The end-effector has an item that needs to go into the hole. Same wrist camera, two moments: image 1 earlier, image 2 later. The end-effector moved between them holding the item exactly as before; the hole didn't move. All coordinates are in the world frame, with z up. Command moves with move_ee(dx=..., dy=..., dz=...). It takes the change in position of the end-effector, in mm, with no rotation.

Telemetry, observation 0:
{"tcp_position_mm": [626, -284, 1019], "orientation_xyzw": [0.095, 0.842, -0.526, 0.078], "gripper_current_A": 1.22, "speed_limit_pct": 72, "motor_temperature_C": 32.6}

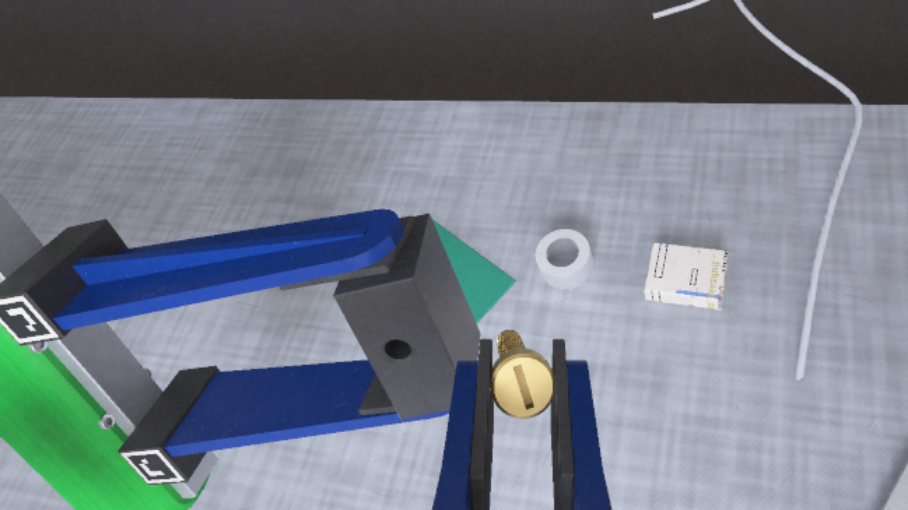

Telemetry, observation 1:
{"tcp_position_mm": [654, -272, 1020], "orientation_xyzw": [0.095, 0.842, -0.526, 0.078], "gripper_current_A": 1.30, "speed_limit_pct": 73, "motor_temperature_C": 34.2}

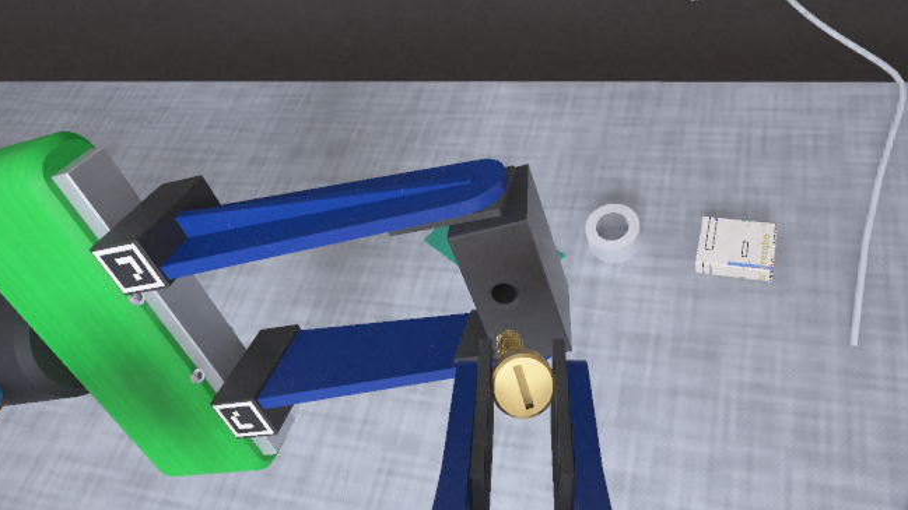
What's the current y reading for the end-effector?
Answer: -272 mm

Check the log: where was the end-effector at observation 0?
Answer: [626, -284, 1019]

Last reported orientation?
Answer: [0.095, 0.842, -0.526, 0.078]
